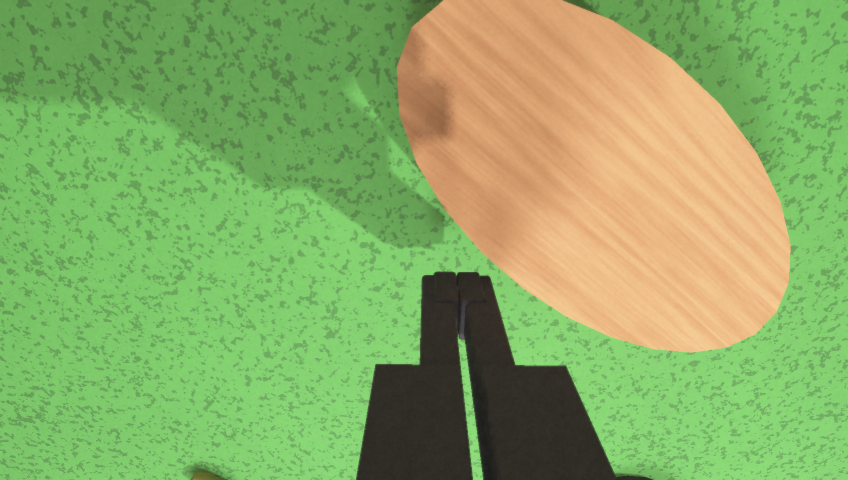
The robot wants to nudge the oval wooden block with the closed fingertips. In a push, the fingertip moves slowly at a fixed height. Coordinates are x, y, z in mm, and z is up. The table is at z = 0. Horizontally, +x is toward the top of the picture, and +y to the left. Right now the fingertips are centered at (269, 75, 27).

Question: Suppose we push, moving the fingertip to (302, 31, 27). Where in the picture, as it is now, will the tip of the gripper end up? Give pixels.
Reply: (583, 210)

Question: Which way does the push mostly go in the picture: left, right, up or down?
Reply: right

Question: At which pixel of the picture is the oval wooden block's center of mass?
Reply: (592, 190)

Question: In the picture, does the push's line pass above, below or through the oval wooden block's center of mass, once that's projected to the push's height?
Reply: Through it

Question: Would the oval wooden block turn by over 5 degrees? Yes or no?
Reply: No

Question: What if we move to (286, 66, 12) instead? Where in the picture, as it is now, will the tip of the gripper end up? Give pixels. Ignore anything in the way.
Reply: (475, 233)

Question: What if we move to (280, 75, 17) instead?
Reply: (452, 252)

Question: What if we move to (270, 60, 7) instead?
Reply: (487, 264)

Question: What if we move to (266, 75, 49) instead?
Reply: (459, 333)

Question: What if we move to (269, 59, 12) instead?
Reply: (491, 271)
